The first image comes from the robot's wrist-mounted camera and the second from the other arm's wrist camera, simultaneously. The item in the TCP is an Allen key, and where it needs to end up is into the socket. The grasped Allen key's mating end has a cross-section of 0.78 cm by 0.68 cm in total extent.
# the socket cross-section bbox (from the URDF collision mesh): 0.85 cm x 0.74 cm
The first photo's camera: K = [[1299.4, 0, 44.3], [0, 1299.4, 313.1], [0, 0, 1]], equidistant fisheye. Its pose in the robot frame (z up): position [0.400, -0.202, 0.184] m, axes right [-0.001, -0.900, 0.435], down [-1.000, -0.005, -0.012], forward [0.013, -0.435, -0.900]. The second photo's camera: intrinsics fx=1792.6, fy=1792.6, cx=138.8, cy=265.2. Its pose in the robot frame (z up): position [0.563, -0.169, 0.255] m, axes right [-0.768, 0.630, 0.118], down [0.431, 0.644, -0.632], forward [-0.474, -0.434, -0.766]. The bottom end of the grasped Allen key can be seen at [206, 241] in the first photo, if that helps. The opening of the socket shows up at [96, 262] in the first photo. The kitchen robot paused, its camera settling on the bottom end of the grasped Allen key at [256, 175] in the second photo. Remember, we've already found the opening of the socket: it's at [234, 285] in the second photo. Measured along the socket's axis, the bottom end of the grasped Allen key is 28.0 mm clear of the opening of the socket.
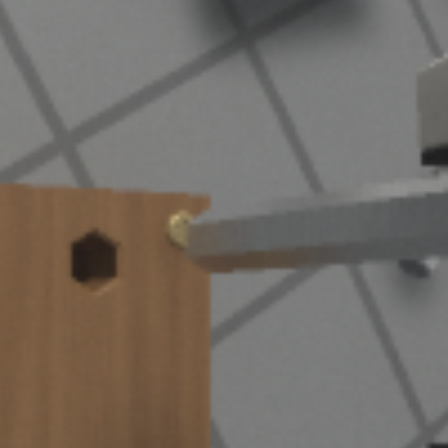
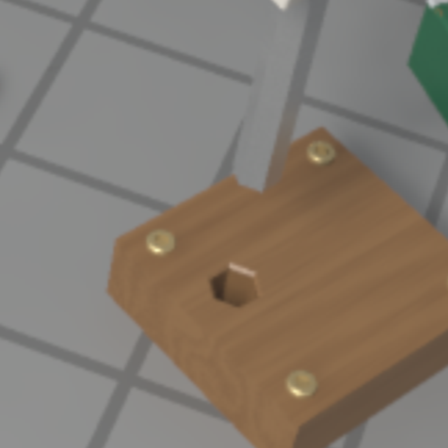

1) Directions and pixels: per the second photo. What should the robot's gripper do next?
Move the Allen key 1.0 mm right and 0.8 mm to the far side. Then slide it straight in.
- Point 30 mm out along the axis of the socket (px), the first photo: [213, 251]
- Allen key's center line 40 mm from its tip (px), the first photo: [430, 217]
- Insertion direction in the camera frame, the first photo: [-0.44, 0.01, 0.90]
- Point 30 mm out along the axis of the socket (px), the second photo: [265, 164]
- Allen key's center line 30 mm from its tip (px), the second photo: [291, 34]
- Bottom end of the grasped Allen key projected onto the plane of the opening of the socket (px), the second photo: [228, 287]
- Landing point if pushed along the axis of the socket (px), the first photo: [98, 253]
